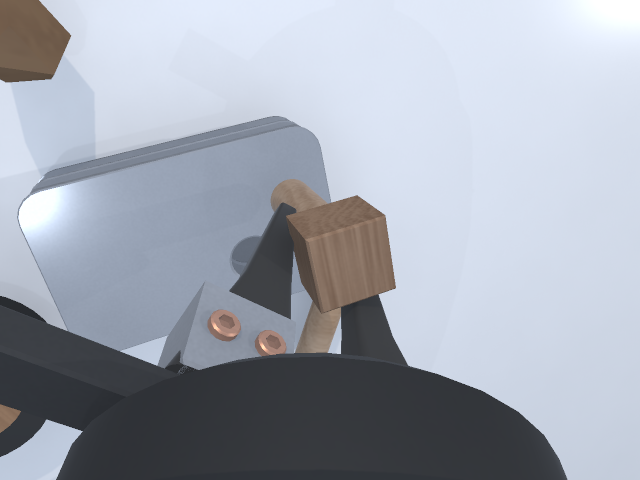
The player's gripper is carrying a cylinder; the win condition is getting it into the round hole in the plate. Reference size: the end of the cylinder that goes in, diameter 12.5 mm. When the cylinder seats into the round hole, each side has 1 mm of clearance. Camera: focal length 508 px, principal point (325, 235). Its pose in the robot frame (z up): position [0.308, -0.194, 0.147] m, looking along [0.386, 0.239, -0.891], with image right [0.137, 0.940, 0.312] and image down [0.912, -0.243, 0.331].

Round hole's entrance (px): (254, 258)
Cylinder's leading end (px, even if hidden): (290, 199)
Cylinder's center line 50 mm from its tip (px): (350, 263)
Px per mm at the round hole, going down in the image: 2.9
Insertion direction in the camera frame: [-0.31, -0.33, 0.89]
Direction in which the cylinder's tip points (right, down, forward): [-0.31, -0.33, 0.89]
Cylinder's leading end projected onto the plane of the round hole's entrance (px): (283, 191)
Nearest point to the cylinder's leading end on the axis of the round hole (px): (259, 269)

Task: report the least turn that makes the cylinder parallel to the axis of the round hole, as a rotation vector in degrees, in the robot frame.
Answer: [0, 0, 0]

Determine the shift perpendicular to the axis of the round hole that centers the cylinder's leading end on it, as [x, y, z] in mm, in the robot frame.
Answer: [19.7, -13.2, 0.0]

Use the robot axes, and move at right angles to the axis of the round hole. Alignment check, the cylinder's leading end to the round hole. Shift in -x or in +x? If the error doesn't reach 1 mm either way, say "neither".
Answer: +x

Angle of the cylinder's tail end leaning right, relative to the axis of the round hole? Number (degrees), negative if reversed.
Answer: 0

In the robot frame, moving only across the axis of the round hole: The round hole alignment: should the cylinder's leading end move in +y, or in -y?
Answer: -y

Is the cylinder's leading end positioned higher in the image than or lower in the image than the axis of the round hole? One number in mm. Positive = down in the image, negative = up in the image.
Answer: -21.4
